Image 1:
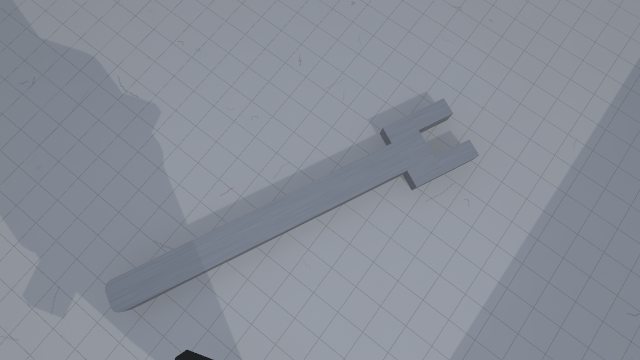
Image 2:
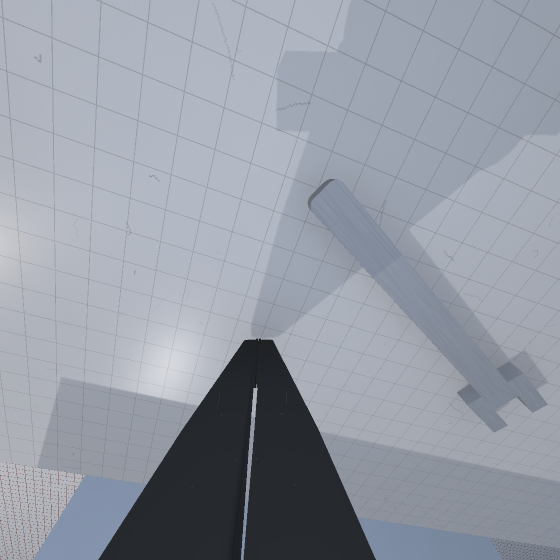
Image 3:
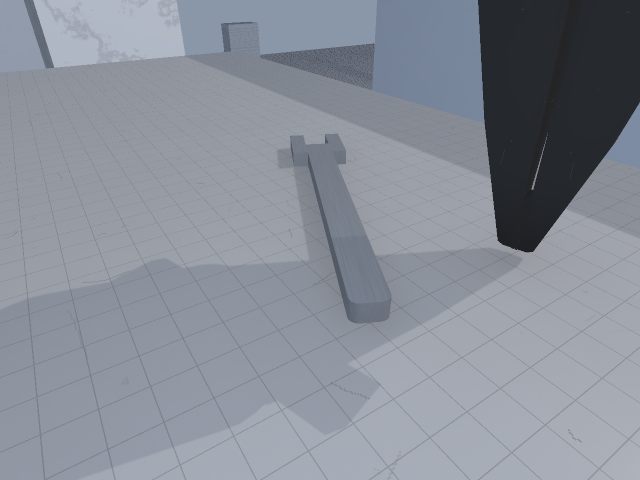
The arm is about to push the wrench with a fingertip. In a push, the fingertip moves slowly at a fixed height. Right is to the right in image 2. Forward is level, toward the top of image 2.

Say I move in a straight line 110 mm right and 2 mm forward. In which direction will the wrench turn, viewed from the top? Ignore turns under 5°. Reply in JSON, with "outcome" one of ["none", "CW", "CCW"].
{"outcome": "none"}

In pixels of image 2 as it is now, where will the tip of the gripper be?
(464, 337)

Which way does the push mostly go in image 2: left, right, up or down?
right

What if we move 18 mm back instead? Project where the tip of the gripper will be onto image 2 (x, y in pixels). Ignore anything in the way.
(260, 370)
